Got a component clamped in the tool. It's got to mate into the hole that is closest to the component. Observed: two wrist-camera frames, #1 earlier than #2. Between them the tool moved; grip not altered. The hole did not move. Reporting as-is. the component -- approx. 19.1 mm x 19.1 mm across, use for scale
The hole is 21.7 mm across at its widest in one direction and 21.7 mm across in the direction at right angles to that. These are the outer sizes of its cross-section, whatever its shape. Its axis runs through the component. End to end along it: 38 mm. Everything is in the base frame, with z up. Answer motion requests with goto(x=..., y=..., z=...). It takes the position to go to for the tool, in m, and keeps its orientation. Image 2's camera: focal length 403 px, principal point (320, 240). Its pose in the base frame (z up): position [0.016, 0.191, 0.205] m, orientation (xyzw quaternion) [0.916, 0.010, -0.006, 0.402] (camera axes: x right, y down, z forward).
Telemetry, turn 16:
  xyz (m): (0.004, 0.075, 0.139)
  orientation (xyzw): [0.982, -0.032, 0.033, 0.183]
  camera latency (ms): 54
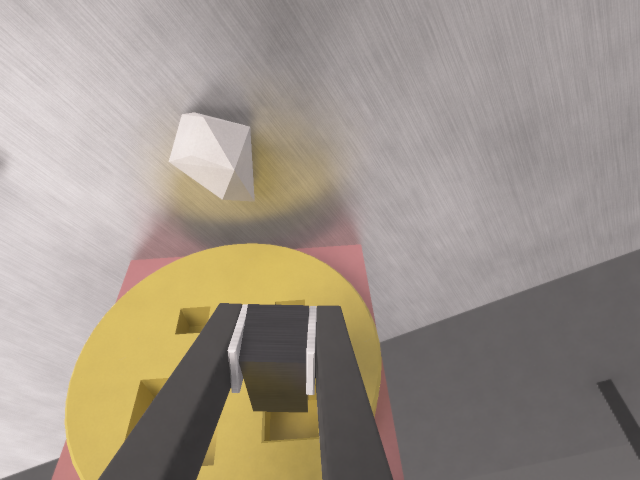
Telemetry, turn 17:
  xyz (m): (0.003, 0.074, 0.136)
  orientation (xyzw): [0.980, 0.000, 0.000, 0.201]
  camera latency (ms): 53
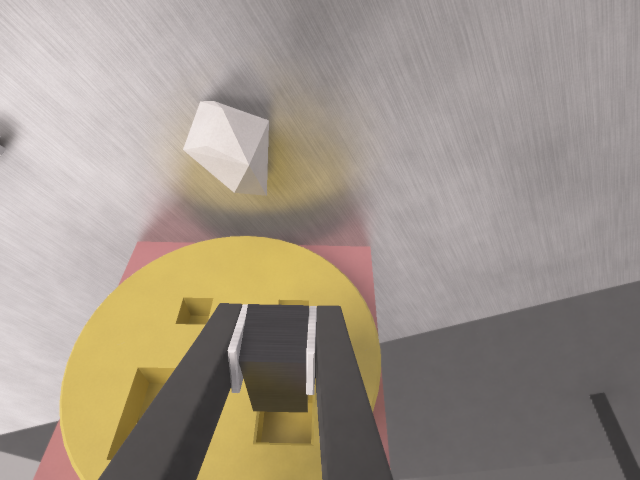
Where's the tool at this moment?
(0.003, 0.074, 0.136)
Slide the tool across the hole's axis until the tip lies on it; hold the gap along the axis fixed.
goto(x=0.003, y=0.074, z=0.137)
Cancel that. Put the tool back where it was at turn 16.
goto(x=0.004, y=0.075, z=0.139)
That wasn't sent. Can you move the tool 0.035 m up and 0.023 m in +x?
goto(x=0.026, y=0.074, z=0.171)
